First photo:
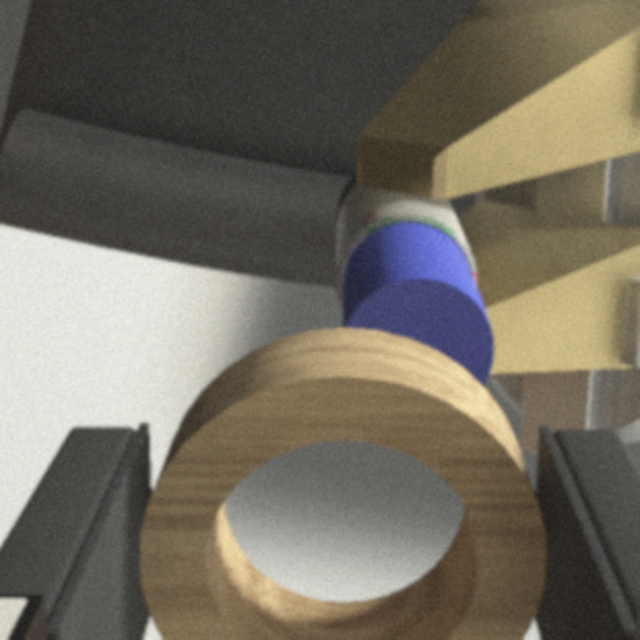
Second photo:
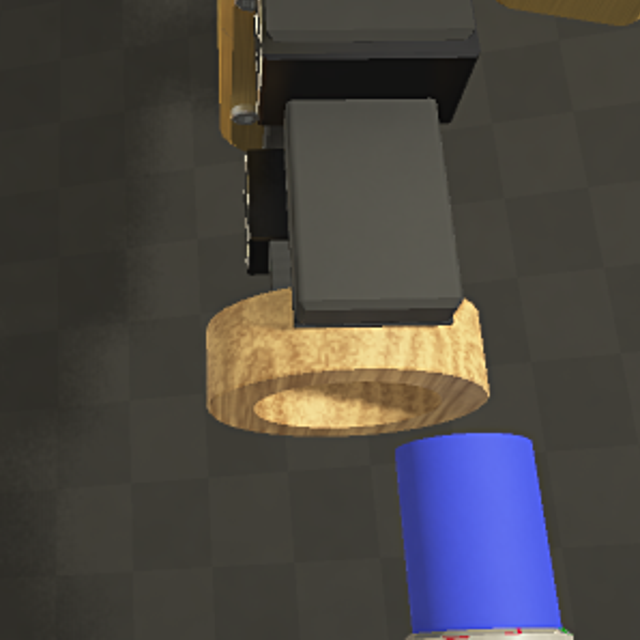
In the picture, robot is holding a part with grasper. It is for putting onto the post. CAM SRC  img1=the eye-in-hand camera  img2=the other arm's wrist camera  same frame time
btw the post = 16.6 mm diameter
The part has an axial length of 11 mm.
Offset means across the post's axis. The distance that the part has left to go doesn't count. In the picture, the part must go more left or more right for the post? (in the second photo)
More right
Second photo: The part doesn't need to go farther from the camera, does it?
No, it doesn't.
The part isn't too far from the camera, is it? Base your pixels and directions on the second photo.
Yes, it is.
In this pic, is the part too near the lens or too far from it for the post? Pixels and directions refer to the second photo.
Too far
